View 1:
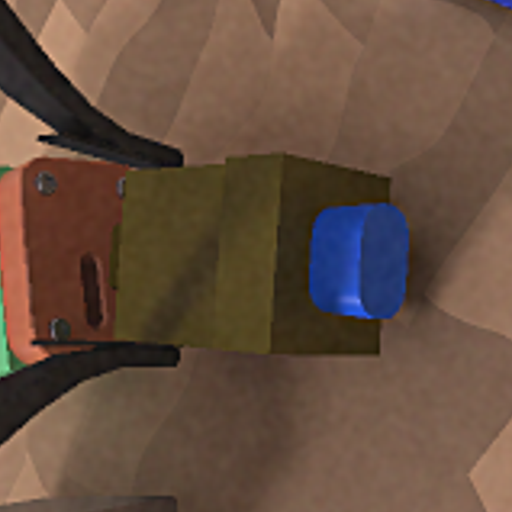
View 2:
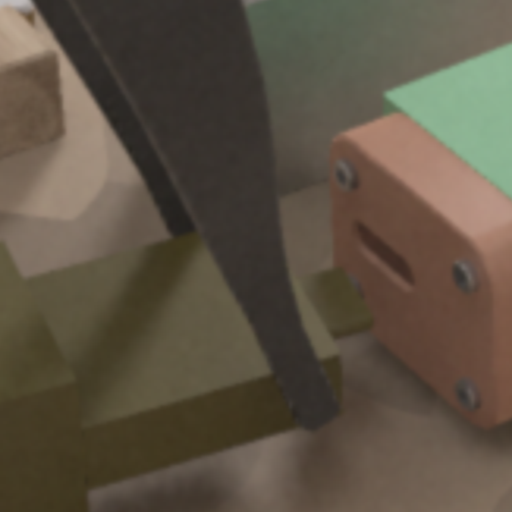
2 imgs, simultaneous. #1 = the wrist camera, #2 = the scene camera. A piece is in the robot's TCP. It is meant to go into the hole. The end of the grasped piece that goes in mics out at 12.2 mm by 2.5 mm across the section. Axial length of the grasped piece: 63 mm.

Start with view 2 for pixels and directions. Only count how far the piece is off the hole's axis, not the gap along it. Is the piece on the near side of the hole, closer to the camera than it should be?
Yes
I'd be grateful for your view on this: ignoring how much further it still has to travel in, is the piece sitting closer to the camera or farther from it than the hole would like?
closer
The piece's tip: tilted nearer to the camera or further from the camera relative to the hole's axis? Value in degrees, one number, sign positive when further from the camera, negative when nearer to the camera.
-9.5
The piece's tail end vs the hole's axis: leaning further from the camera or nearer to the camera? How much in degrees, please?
9.5° further
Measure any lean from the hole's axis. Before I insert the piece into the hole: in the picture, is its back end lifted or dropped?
Lifted
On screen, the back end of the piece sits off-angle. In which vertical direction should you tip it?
Down
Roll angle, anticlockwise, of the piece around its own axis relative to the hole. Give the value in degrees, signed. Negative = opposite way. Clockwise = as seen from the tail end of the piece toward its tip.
-3.5
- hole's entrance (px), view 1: x=93, y=290
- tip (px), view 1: x=115, y=256
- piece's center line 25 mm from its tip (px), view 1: x=206, y=257
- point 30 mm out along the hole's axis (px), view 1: x=195, y=259
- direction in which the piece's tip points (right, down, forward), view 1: [-0.82, -0.08, 0.56]
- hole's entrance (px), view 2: x=382, y=256
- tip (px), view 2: x=357, y=297
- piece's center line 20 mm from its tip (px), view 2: x=210, y=338
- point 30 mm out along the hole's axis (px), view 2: x=184, y=339
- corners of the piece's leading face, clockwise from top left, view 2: x=340, y=264, x=373, y=316, x=374, y=330, x=341, y=278
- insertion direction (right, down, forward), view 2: [0.77, -0.33, 0.54]
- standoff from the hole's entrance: 7.3 mm
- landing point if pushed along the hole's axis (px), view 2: x=404, y=277
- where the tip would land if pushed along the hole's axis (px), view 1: x=92, y=264
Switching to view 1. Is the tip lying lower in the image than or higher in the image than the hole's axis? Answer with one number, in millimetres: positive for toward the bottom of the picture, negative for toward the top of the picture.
-4.8
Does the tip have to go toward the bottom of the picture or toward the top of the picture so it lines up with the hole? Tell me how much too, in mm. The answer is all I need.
4.8 mm down
